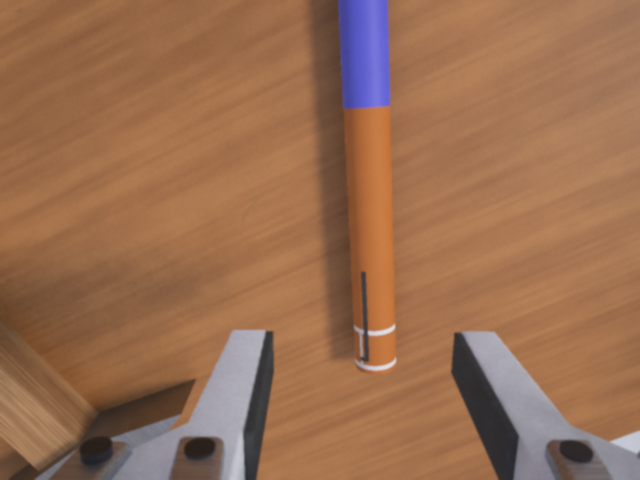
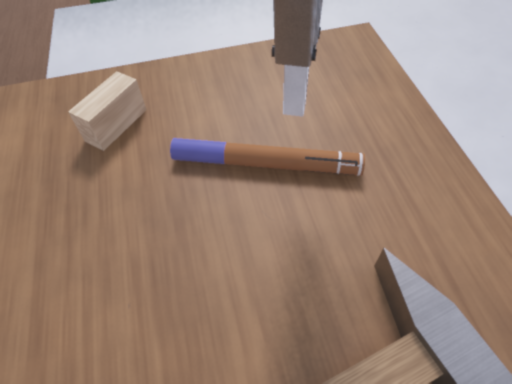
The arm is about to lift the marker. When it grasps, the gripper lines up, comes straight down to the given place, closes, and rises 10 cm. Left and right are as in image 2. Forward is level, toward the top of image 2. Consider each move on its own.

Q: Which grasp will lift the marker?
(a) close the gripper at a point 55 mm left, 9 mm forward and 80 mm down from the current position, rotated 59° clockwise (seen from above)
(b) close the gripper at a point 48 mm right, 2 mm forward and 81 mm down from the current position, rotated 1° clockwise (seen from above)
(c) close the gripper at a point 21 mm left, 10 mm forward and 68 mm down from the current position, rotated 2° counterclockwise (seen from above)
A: (b)
